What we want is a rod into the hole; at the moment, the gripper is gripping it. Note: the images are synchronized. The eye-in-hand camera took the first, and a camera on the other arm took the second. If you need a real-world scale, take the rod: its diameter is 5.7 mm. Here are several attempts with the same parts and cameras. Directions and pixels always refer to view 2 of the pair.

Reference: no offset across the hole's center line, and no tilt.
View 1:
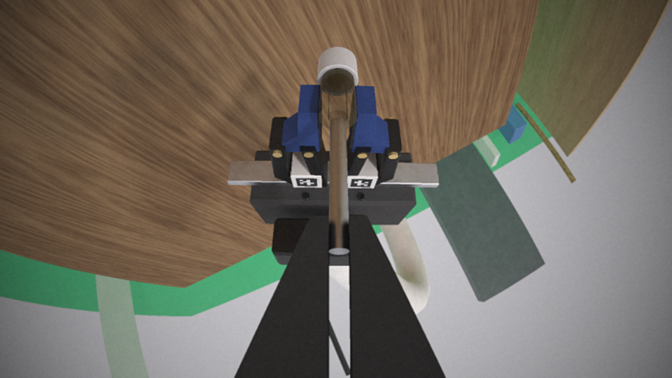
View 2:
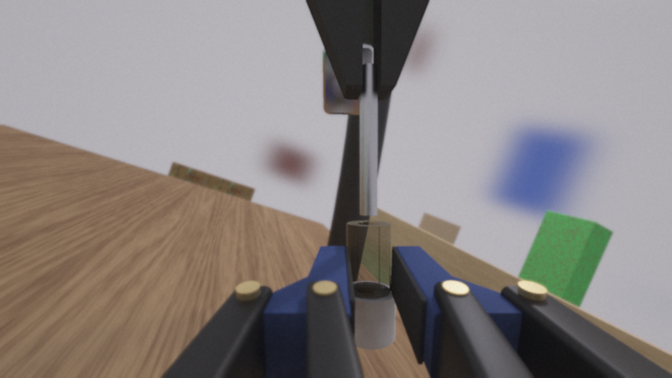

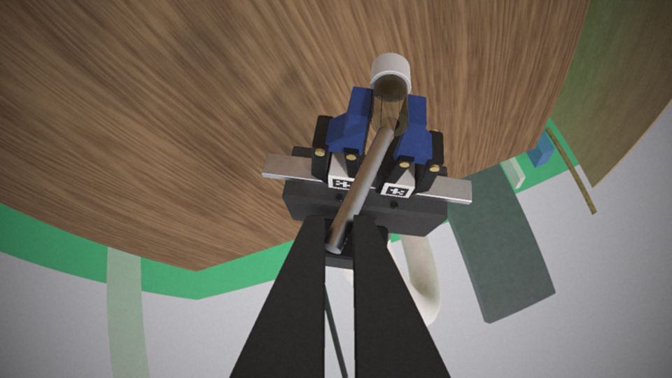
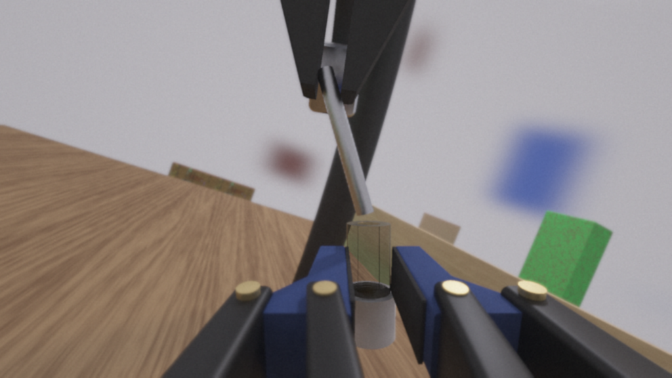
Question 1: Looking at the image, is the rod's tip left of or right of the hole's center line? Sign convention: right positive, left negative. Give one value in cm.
-0.11
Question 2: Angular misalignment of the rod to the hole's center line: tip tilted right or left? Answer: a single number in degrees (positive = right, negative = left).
16
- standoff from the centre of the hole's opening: 0.33 cm
